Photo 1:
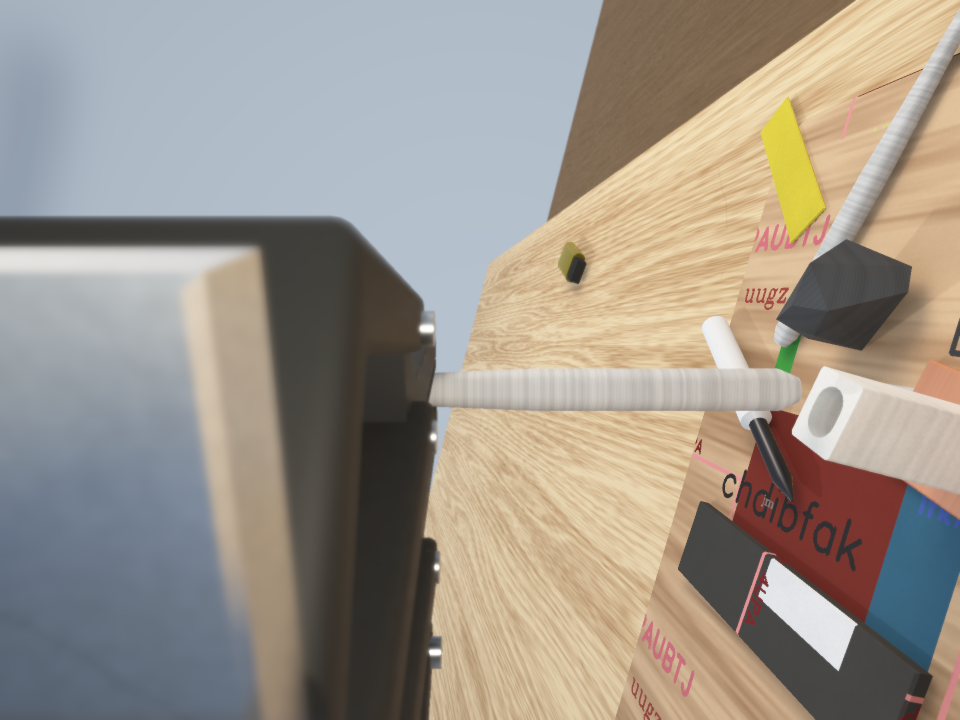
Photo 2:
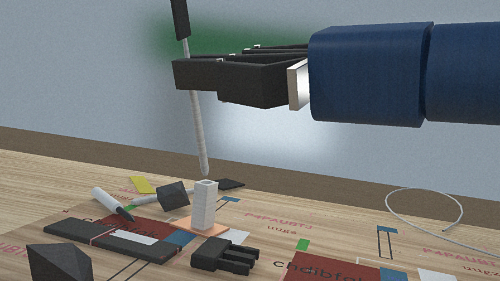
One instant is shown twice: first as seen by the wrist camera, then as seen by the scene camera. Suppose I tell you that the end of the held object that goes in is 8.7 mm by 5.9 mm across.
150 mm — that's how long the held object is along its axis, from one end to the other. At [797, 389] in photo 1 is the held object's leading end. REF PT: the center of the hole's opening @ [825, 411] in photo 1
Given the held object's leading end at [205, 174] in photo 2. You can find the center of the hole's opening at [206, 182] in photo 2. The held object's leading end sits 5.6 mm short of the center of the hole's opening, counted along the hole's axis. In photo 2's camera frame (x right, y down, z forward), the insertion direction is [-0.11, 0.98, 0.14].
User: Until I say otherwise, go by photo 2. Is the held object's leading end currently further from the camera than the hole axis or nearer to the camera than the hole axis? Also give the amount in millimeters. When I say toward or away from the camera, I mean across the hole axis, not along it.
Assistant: 3.7 mm further
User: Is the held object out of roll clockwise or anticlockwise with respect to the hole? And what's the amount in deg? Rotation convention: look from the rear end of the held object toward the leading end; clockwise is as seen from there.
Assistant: 22° anticlockwise
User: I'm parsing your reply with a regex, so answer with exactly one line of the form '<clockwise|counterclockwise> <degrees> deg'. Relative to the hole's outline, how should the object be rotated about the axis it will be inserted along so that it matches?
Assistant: clockwise 22 deg
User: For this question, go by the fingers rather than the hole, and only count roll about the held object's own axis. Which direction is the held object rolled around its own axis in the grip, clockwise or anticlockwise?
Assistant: anticlockwise
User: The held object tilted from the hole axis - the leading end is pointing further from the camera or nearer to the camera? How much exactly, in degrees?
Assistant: 11° further
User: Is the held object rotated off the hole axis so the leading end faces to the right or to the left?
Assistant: right
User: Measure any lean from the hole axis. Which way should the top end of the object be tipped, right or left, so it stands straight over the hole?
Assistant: It should be tipped right.
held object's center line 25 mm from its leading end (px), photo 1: [676, 389]
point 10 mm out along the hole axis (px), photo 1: [782, 400]
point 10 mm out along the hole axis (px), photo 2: [207, 170]
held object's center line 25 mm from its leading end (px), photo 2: [201, 146]
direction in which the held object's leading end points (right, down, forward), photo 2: [0.10, 0.93, 0.35]
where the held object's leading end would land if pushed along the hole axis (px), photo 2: [205, 181]
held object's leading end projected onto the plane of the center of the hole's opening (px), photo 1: [820, 396]
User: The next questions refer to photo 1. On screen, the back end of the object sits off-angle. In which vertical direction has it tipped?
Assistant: Down
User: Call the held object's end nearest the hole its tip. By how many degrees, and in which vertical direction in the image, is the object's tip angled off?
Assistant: 15° up
